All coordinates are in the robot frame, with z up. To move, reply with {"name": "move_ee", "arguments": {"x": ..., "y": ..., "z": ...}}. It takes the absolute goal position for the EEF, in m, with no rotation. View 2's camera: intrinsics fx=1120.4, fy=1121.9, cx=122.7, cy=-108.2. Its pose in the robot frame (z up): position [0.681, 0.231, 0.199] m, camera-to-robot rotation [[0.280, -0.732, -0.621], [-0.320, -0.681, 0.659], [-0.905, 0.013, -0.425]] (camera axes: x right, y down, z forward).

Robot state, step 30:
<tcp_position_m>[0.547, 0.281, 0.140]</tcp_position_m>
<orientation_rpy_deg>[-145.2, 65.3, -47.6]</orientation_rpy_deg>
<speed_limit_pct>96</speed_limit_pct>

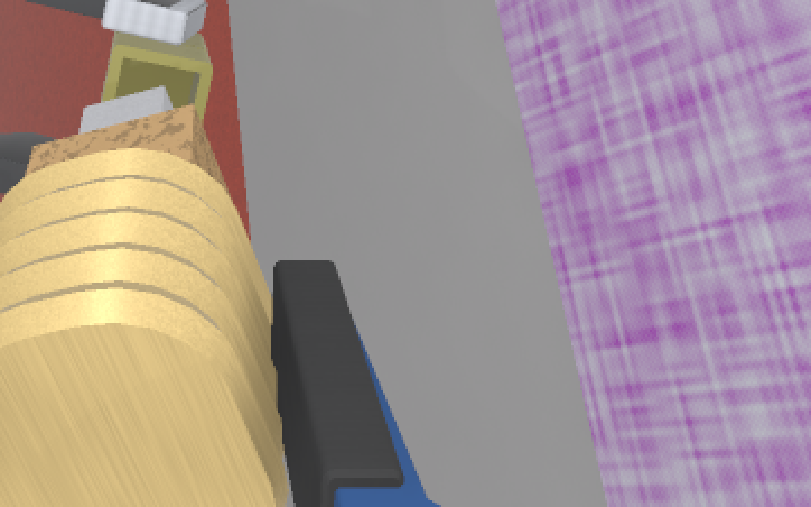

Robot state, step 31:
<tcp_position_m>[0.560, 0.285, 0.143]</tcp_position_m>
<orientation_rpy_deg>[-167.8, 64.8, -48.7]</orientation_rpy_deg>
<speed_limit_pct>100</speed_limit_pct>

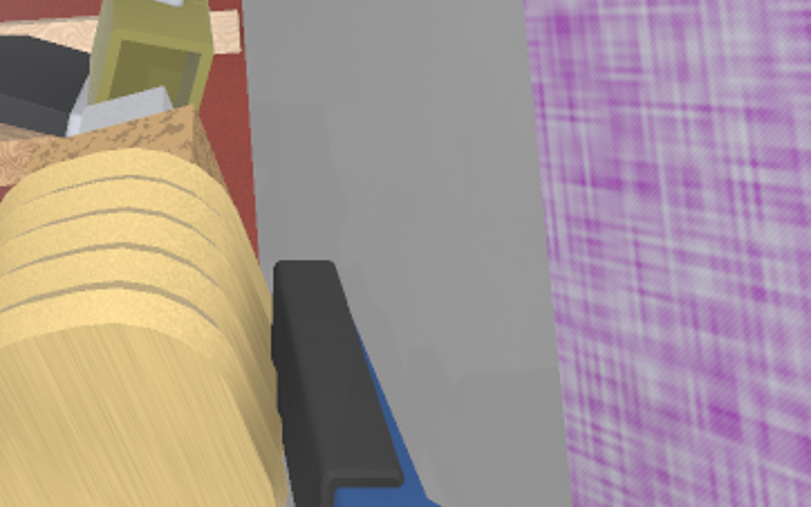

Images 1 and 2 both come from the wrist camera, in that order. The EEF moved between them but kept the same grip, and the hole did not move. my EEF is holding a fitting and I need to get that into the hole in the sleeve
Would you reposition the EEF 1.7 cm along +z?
{"name": "move_ee", "arguments": {"x": 0.560, "y": 0.285, "z": 0.160}}
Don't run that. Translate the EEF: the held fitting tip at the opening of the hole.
{"name": "move_ee", "arguments": {"x": 0.557, "y": 0.296, "z": 0.138}}
